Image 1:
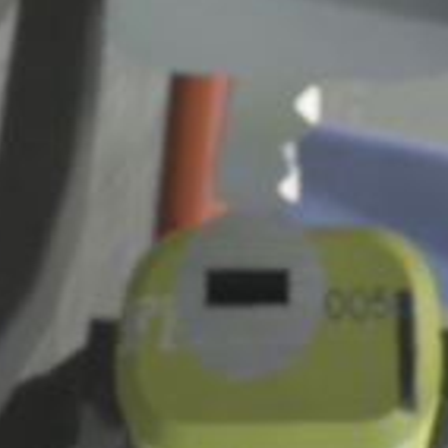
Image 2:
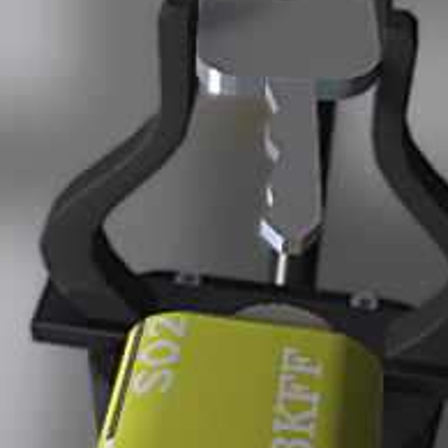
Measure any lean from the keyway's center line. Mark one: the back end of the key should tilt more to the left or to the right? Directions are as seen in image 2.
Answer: right
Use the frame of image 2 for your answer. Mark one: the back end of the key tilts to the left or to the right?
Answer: left
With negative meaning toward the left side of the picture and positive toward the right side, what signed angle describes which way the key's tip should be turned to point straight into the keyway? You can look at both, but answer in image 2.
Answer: -7°
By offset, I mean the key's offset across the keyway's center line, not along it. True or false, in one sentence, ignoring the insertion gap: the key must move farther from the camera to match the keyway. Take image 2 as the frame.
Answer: True, it must move farther from the camera.
